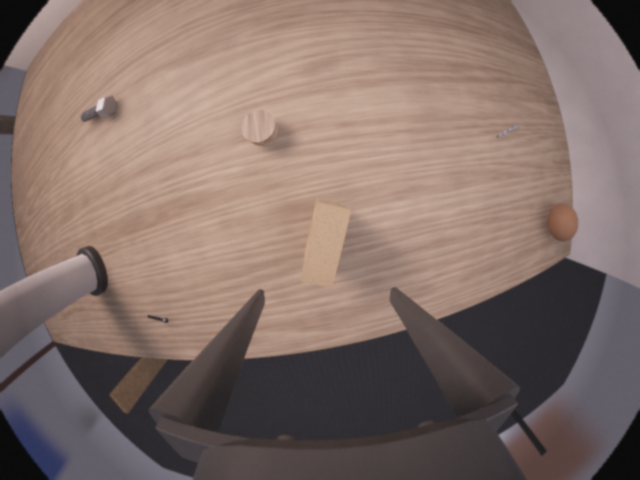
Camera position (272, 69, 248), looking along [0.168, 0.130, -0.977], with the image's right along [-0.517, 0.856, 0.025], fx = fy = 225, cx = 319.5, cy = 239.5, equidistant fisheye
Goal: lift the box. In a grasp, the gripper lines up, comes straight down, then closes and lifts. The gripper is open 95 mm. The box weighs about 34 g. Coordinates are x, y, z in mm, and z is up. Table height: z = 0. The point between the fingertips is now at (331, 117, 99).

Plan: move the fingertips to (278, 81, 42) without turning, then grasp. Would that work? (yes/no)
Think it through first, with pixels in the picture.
Open fingertips: (270, 206) and (372, 205)
Their height above the table: 42 mm
Way in: clear.
The fingers overlap it by 42 mm from their tips.
Width at the pads: 25 mm
Once gripped, the pads press on it head-on.
Weight: about 34 g
Center of mass: (323, 236), 29 mm horizontally from the middle of where it's gripped
The pads can hold that.
Answer: yes
